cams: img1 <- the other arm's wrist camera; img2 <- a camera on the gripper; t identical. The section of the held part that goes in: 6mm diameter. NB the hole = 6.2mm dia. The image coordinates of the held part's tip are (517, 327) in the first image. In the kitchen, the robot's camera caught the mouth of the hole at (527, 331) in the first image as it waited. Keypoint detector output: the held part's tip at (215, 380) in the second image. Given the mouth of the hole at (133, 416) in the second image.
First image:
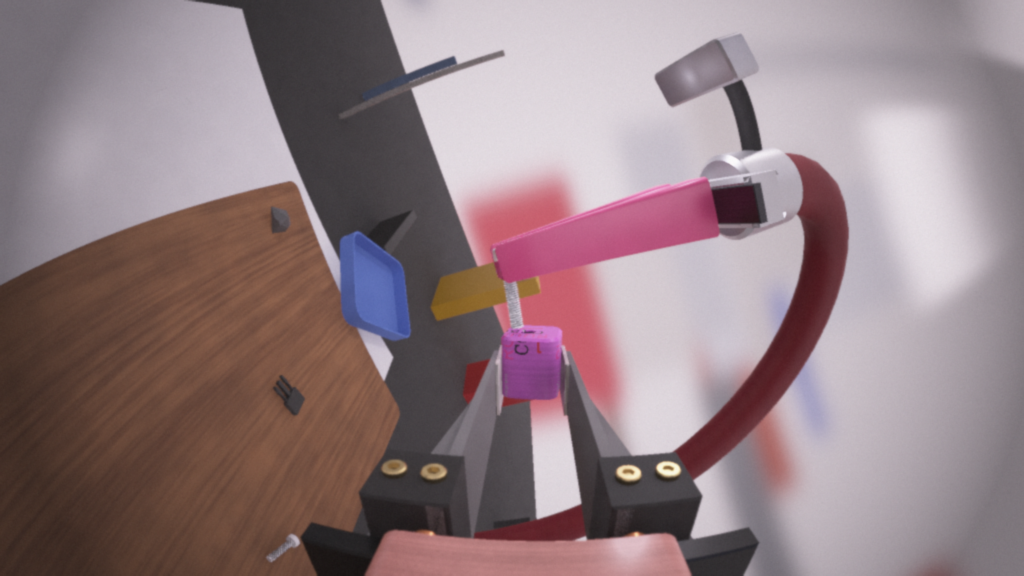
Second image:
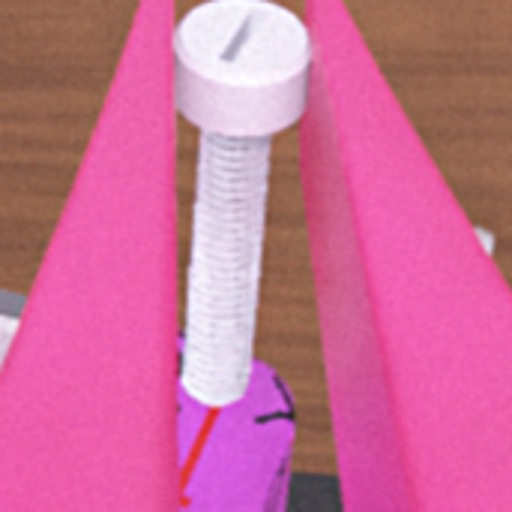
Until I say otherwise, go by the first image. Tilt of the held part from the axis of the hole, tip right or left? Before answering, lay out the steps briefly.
Tip at (517, 327)
10 mm back along its center line: (513, 305)
If it were straight, that would be at (517, 305)
The difference has a component of 3.3 px left
At about 2.22 px/mm, that's 3.3 / 2.22 = 1.5 mm
Its tail end leans asin(1.5 / 10) = 9° that way, so its tip points right
Answer: Right
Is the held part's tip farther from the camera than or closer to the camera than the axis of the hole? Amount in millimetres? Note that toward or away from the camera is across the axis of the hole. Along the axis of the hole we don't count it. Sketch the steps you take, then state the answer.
The first image: tip at (517, 327), hole at (527, 331)
The second image: tip at (215, 380), hole at (133, 416)
Let g be the gap along the axis, d the offset away from the first image's camera, and s the offset to the right in the first image
s ≈ -4.7 mm
In the first image it looks 2.0 mm out along the axis: 0.97 g + 0.23 d = 2.0
In the second image it looks 7.2 mm across the axis (right is positive): 0.97 d - 0.23 s = 7.2
Solving: g = 0.6 mm, d = 6.3 mm
Answer: Farther, 6.3 mm
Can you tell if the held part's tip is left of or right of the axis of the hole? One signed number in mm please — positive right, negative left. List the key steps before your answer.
Tip at (517, 327), hole at (527, 331)
Gap along the axis ≈ 0.6 mm
Pushed straight in, it lands at (517, 328)
Its miss has a component of 10.5 px left
Scale that way ≈ 2.23 px/mm
Offset = 10.5 / 2.23 = 4.7 mm
Answer: -4.7
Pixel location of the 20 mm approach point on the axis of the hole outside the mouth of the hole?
(527, 286)
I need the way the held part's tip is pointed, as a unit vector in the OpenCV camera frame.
[0.15, 0.98, 0.13]
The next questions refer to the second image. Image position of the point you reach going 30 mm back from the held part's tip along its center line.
(238, 103)
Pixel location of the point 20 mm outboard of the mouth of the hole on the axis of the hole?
(138, 263)
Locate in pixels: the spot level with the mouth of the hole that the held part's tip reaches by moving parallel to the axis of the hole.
(215, 384)
